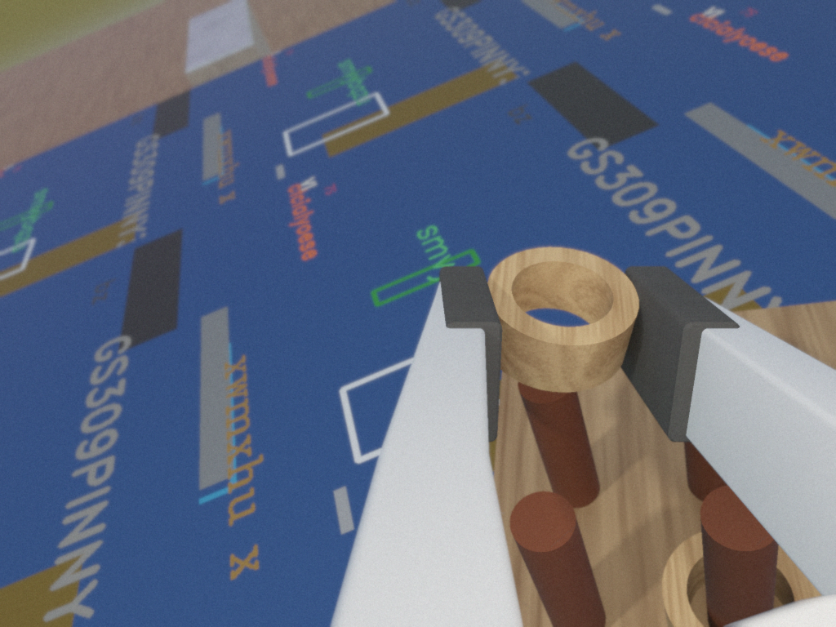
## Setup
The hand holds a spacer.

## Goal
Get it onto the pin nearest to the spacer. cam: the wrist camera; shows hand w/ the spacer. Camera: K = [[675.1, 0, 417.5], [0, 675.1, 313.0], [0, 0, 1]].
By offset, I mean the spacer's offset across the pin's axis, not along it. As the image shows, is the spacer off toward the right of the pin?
Yes
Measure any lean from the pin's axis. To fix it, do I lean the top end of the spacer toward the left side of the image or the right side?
Left side
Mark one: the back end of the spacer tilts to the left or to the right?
right
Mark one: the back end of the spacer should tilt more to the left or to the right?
left
